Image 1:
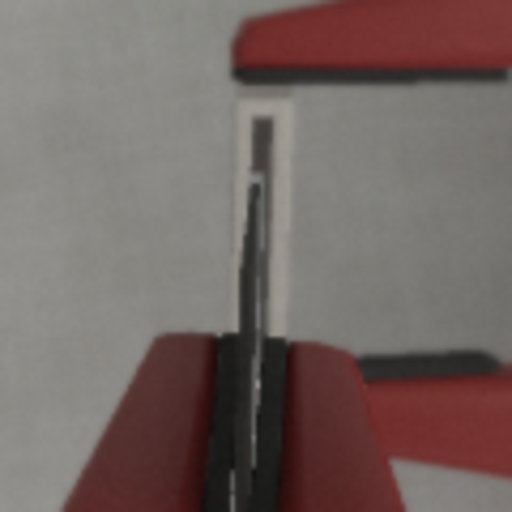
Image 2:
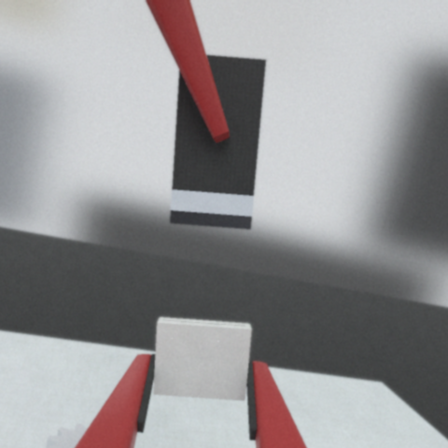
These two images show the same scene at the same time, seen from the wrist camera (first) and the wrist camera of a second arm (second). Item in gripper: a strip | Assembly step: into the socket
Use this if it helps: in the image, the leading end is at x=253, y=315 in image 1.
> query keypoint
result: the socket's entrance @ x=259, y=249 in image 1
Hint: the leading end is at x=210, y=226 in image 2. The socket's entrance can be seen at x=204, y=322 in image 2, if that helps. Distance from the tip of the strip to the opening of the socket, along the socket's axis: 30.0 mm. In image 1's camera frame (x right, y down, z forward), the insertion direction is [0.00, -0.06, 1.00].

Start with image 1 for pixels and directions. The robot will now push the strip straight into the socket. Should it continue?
Yes. It's lined up and straight, so guide it straight in.
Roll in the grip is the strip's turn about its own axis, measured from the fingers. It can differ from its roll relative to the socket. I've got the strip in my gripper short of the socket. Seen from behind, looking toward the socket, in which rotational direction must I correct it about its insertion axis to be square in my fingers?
Clockwise
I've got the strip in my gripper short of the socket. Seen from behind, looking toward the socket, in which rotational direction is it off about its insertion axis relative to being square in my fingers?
Counter-clockwise
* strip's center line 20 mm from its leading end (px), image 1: x=248, y=369
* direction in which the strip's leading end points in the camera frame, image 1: [0.00, -0.05, 1.00]
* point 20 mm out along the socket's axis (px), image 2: x=209, y=259
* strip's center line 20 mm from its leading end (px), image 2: x=215, y=158
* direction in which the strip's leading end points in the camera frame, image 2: [-0.08, 0.98, 0.18]
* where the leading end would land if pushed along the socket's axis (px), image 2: x=203, y=322
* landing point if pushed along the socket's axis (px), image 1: x=259, y=253
